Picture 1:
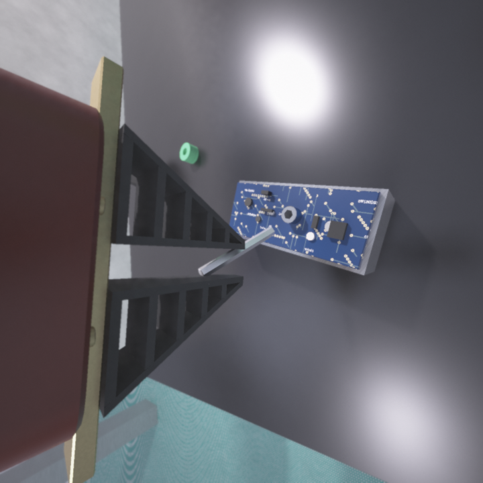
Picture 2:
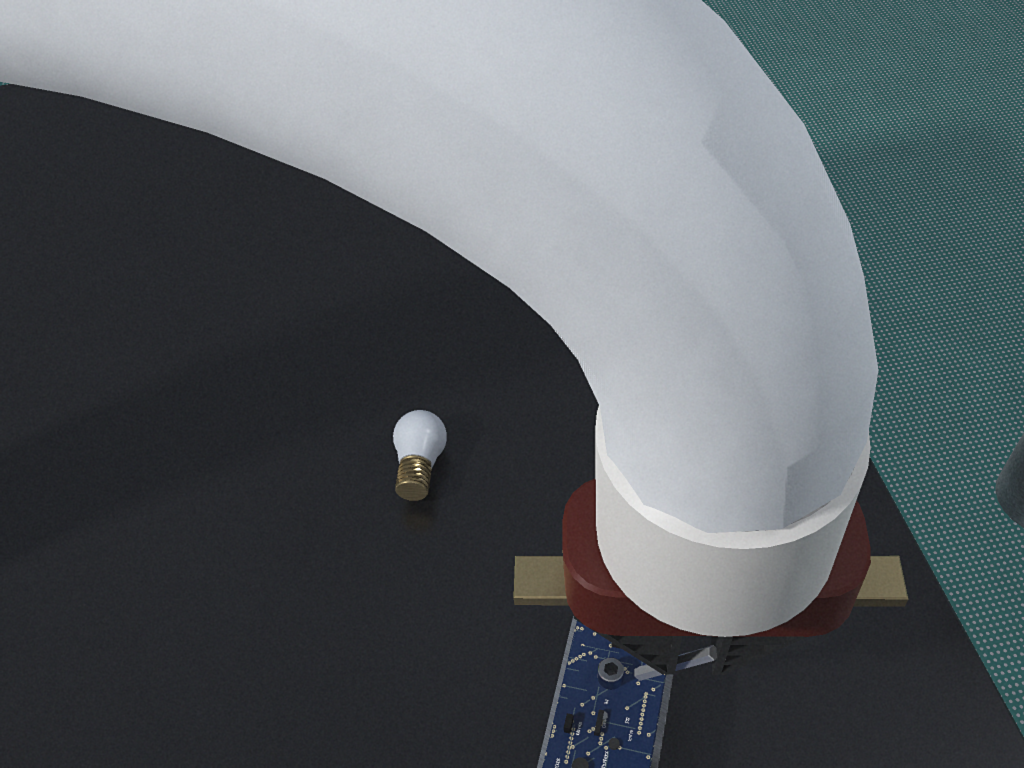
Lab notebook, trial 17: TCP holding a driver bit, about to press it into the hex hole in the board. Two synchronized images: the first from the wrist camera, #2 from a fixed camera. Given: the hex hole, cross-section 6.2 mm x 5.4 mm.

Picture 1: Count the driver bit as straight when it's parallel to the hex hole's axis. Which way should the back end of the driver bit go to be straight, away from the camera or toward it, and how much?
Toward the camera, 9.2 degrees.

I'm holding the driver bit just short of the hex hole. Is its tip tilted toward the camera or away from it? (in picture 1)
Toward the camera.

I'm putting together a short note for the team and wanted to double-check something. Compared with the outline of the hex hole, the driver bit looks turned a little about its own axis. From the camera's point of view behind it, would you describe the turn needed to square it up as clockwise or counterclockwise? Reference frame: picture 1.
Clockwise

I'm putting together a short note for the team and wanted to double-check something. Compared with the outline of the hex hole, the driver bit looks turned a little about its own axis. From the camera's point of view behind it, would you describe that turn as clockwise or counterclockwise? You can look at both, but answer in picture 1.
Counterclockwise

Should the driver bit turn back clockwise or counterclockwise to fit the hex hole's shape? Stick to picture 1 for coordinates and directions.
clockwise

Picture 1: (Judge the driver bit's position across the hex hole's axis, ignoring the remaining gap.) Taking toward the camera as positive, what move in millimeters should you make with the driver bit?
3.5 mm

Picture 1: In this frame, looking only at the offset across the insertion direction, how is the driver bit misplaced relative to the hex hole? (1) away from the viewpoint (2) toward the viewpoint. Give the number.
1

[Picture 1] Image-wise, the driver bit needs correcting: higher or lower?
Higher

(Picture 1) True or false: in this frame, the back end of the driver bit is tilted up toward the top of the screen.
False

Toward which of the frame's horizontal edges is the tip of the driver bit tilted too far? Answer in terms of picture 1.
Toward the top edge

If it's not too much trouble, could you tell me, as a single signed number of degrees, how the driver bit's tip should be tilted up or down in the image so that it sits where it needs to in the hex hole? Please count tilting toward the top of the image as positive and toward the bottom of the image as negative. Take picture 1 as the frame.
-31.7°
